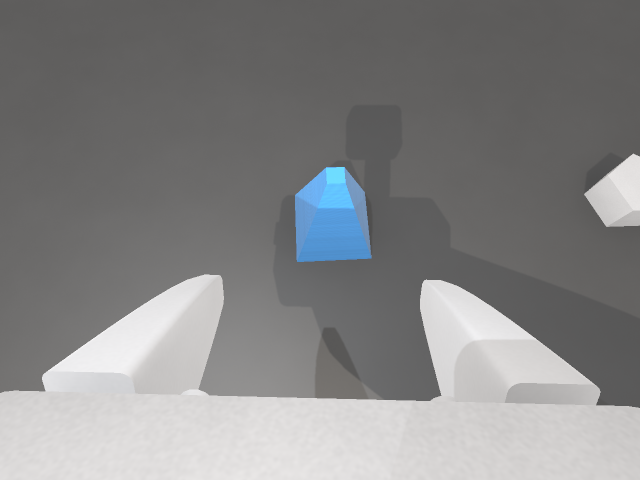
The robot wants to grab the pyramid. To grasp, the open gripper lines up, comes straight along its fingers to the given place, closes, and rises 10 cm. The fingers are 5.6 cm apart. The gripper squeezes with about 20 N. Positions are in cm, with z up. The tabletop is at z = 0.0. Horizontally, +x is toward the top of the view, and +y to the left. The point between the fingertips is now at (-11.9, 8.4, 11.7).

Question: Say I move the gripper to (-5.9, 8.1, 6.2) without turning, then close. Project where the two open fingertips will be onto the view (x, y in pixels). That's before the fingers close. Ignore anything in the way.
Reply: (266, 193) and (387, 196)

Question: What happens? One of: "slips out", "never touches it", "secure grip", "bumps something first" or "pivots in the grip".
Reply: never touches it

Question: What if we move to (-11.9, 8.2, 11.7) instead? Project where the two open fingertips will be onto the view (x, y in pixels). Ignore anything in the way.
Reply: (229, 288) and (427, 293)

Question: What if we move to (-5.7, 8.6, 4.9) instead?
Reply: (259, 201) and (372, 203)

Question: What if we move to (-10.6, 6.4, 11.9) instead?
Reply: (294, 242) and (487, 246)

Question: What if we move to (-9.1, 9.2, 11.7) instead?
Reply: (206, 201) and (388, 205)
